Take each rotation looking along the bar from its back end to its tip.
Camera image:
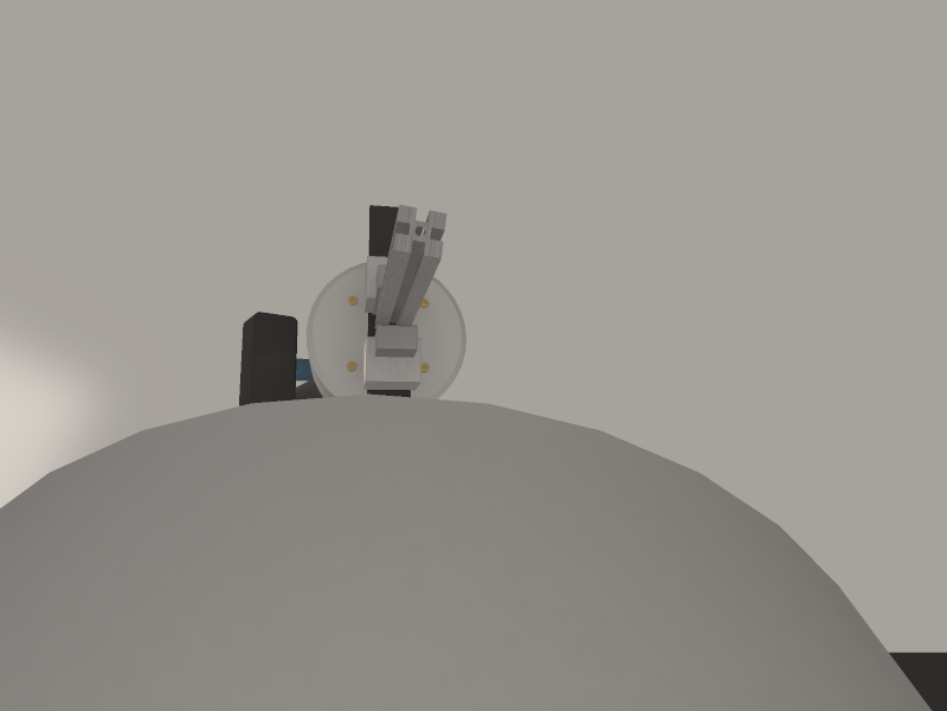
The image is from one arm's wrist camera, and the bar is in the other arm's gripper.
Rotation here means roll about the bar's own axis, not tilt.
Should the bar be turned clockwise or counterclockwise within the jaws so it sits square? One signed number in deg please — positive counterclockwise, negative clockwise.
-7

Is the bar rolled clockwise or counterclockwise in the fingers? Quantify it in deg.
Counterclockwise, 7 degrees
